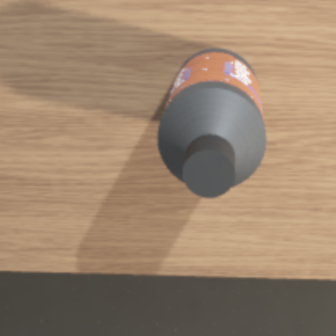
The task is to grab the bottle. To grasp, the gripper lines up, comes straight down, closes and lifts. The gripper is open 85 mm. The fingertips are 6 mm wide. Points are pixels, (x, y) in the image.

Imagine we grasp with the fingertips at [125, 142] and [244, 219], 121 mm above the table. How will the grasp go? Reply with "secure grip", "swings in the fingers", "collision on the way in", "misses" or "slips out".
misses
